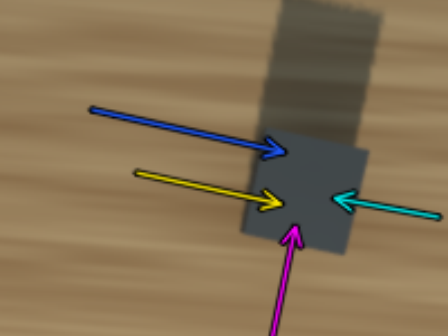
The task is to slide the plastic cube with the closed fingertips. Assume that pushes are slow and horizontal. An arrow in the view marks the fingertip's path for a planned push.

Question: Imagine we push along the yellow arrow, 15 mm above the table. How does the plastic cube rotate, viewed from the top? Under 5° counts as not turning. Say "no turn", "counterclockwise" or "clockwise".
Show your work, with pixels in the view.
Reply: The push goes from [136, 172] to [280, 203].
In the view, it goes mostly right.
The center of mass is at [300, 193].
The push's line passes below the center of mass.
Pushing right, below the center of mass, turns it counterclockwise.
Answer: counterclockwise
